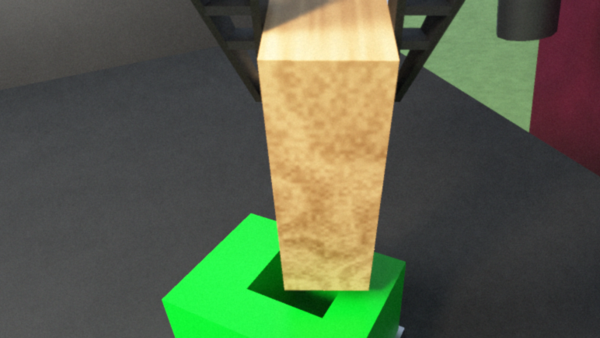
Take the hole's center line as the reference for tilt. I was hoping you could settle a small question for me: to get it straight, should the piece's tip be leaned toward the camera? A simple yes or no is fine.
Yes
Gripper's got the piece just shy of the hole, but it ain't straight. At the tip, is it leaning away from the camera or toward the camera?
Away
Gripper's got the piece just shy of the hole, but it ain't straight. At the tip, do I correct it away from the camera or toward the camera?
Toward
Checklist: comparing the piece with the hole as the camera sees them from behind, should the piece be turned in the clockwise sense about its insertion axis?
Yes
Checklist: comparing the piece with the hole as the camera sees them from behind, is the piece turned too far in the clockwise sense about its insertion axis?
No
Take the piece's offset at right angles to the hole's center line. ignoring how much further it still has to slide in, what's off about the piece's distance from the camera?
it's too close
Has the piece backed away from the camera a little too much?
No
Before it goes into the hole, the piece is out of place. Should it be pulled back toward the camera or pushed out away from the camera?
Pushed out
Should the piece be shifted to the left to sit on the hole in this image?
Yes
